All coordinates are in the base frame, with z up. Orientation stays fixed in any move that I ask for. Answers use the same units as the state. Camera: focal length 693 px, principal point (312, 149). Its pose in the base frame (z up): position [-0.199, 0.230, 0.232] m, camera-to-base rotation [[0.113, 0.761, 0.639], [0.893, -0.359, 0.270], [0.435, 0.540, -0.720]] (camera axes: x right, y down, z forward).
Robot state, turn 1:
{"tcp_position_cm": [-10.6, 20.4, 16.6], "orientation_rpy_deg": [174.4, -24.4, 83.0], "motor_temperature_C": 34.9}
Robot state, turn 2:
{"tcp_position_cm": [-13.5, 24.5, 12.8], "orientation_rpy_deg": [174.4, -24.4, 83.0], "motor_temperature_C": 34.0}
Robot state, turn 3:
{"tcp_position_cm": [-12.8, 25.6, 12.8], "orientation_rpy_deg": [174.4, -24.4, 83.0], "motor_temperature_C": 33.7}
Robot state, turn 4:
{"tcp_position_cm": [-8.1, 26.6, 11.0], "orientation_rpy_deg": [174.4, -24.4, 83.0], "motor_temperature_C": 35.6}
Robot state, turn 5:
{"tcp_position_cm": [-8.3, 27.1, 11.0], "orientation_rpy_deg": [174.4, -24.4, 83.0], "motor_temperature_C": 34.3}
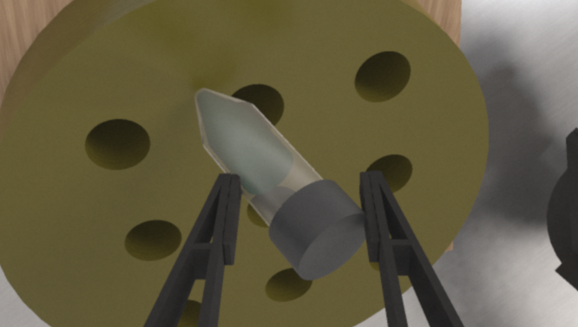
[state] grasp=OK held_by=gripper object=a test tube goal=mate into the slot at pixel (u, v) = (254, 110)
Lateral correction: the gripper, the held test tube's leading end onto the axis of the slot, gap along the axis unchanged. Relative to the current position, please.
[1.2, 1.4, 0.2]
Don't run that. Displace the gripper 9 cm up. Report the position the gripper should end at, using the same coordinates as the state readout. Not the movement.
[-8.3, 27.1, 20.0]
